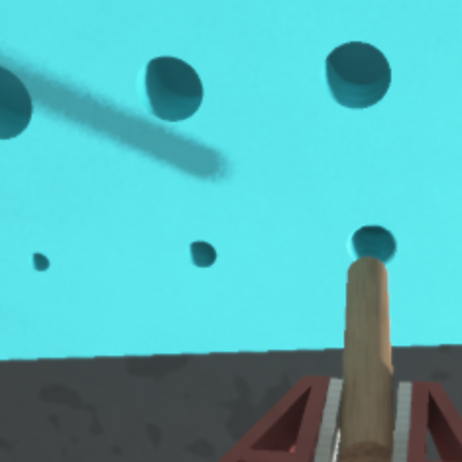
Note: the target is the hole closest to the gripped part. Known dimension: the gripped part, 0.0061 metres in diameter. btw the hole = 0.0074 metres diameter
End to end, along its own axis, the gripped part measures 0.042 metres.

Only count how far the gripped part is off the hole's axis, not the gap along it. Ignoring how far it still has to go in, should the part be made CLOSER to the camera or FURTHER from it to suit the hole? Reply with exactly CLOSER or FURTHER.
FURTHER

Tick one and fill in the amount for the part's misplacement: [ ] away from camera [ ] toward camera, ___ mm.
Toward camera, 2.3 mm

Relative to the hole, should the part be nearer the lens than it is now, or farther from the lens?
Farther

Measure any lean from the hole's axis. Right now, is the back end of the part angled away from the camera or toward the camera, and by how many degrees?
Toward the camera, 2 degrees

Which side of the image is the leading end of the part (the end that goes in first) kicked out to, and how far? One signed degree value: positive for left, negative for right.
3°

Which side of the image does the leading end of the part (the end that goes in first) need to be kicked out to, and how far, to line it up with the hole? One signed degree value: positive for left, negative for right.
-3°
